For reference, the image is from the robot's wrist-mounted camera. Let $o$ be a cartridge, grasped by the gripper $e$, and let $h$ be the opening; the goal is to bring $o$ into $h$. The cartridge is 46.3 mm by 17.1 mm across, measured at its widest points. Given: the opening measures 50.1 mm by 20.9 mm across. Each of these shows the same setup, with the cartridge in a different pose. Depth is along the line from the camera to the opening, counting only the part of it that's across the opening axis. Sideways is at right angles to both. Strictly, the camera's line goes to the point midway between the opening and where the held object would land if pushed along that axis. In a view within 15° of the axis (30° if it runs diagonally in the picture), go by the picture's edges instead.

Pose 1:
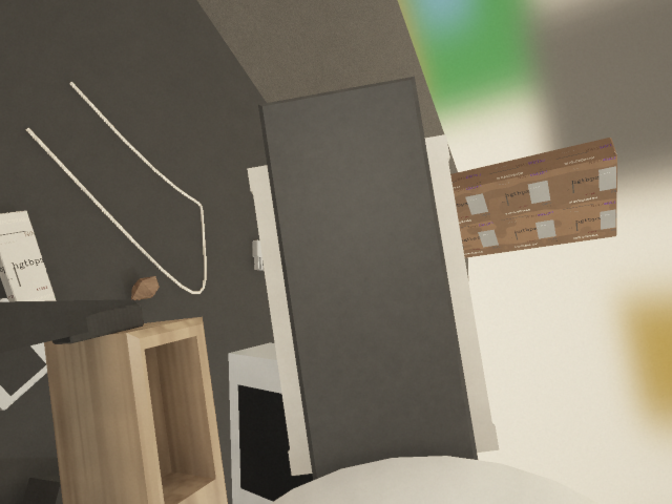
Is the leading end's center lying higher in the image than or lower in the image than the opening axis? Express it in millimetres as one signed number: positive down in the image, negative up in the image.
0
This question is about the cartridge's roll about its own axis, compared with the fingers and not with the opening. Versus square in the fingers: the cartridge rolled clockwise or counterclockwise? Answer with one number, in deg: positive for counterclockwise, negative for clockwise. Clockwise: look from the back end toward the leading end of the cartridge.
-3
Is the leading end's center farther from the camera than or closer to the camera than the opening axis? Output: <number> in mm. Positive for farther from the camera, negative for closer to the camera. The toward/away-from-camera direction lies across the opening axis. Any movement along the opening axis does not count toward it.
4

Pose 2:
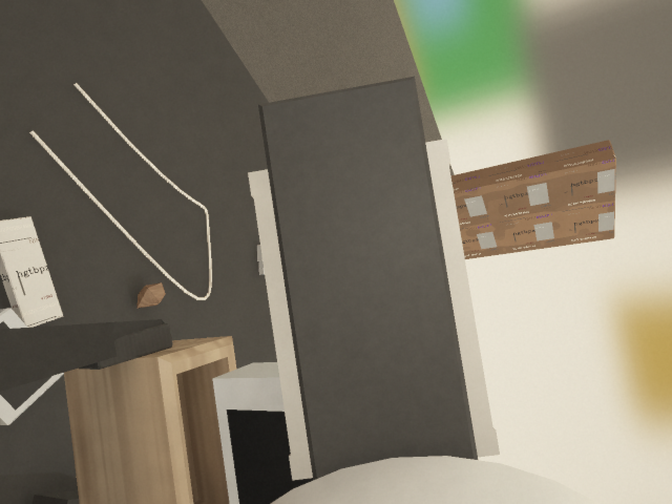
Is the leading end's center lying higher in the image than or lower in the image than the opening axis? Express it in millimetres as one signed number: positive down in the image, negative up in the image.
0
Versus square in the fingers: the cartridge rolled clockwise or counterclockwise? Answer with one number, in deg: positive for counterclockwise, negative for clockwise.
0
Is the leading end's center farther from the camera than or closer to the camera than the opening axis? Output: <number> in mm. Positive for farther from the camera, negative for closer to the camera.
0

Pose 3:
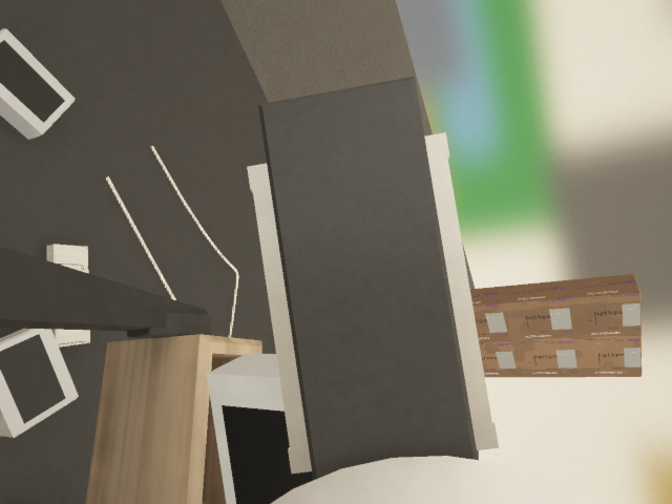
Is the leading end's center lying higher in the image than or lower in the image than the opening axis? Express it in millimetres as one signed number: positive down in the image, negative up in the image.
2
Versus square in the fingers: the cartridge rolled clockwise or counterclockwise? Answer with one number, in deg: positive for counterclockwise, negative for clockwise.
5
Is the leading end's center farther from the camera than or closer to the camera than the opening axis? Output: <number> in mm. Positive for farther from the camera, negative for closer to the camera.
-11

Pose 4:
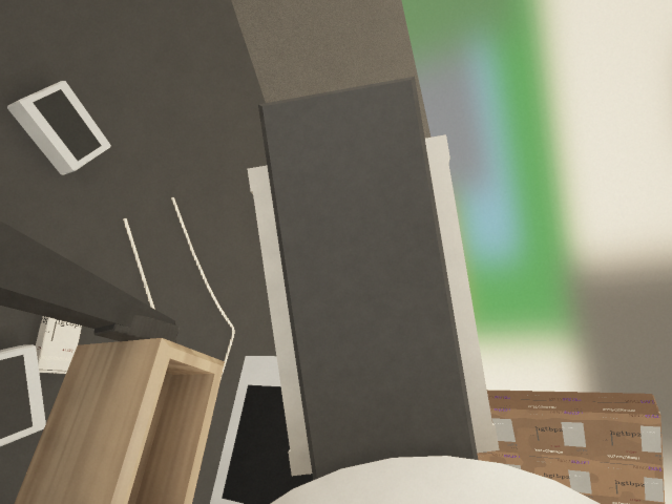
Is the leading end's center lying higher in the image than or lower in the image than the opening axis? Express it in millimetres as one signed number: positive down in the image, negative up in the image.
-3
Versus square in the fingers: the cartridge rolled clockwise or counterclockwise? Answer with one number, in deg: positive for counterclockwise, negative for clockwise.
-29
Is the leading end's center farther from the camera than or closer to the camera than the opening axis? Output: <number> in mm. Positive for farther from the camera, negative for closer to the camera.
3

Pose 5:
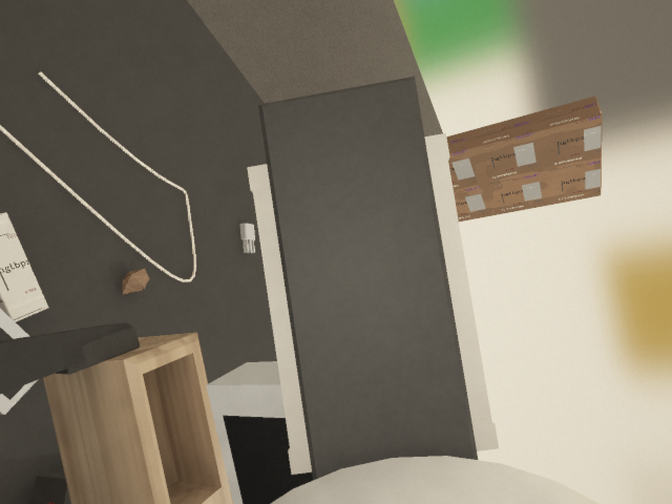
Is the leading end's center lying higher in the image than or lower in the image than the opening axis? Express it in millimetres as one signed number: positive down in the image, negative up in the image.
3
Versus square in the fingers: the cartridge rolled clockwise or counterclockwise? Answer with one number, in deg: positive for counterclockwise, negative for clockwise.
7
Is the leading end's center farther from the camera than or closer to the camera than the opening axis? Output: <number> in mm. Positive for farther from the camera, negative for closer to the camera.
-4

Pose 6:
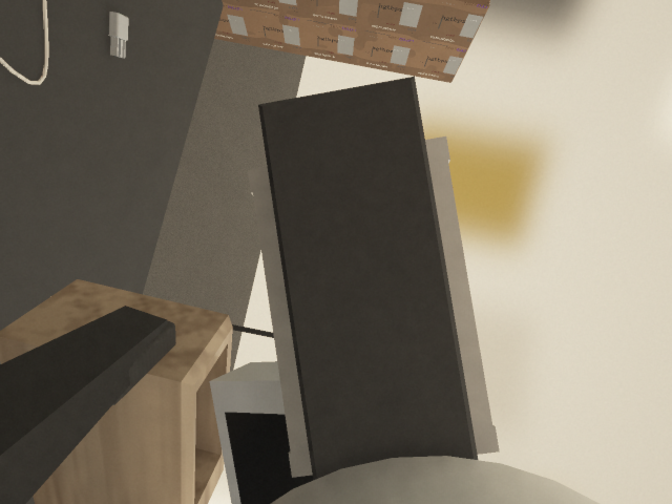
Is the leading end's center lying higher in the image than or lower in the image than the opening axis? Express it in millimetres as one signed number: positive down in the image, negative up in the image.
3
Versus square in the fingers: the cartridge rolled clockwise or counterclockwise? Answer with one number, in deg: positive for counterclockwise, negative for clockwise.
3
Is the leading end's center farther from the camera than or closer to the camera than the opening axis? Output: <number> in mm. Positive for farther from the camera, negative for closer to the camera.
-2

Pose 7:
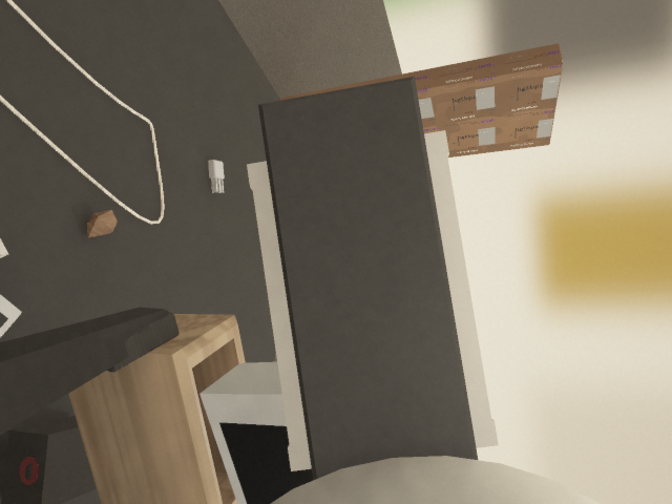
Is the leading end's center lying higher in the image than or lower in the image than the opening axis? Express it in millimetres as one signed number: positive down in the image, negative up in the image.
7
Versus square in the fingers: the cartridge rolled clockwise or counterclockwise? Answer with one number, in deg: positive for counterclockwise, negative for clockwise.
13
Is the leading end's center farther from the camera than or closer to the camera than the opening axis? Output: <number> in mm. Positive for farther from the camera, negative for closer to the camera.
-6
